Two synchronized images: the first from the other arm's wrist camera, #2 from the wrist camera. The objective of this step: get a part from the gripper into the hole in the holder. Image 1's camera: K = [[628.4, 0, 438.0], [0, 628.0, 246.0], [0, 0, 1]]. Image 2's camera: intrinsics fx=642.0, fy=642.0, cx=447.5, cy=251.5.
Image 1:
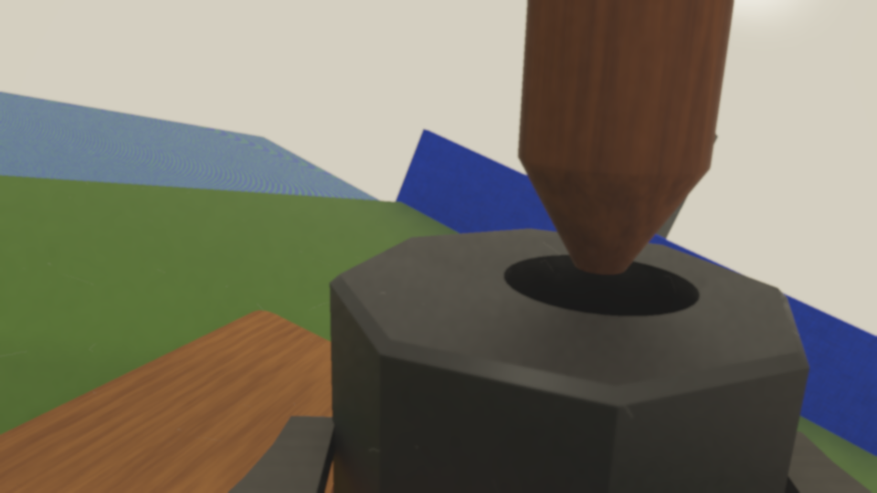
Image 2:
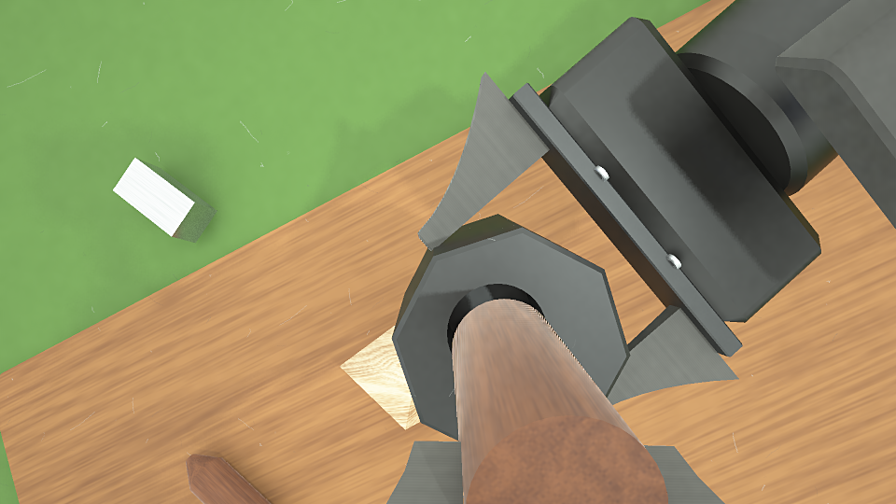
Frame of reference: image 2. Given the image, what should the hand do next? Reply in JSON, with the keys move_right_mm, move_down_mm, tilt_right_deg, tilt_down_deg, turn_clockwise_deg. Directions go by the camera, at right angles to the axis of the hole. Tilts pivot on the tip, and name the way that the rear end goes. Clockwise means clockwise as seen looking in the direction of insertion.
{"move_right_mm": 0.0, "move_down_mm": 0.0, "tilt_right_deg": 0, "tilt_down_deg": 0, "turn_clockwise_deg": 0}
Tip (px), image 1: (599, 266)
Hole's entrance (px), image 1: (598, 281)
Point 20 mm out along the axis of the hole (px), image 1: (612, 137)
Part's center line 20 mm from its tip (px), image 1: (614, 121)
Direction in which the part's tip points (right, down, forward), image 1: [-0.03, 0.96, 0.27]
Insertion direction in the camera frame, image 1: [-0.03, 0.96, 0.27]
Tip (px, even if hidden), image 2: (497, 335)
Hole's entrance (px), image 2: (497, 333)
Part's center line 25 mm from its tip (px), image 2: (508, 362)
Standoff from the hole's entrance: 2.1 mm
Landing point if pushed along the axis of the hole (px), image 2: (497, 333)
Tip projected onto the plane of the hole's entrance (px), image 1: (598, 281)
